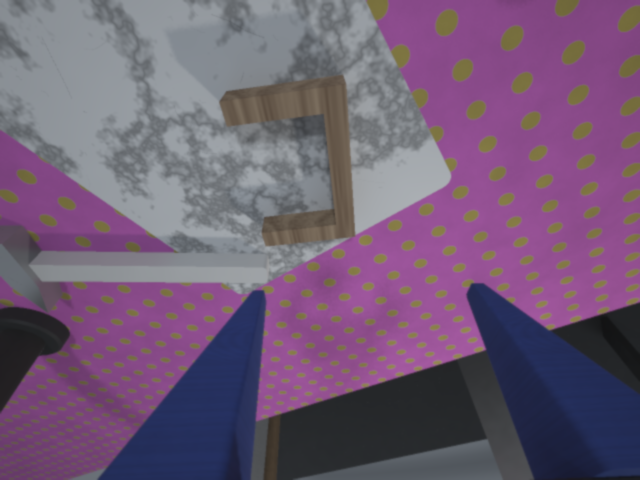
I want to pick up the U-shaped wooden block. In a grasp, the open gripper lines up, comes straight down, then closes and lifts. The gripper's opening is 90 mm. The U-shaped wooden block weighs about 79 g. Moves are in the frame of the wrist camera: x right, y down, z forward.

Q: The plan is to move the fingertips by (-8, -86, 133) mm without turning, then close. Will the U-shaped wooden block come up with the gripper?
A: Yes.

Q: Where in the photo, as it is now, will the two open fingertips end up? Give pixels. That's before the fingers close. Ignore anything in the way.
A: (283, 169) and (386, 166)
